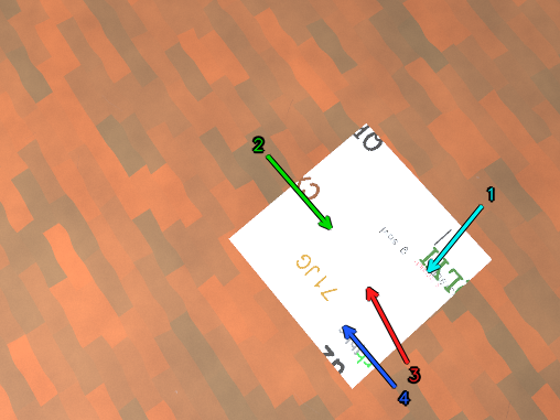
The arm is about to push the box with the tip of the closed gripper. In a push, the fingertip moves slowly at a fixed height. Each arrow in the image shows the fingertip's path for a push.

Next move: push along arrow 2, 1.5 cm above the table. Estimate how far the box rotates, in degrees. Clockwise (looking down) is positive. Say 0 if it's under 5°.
0
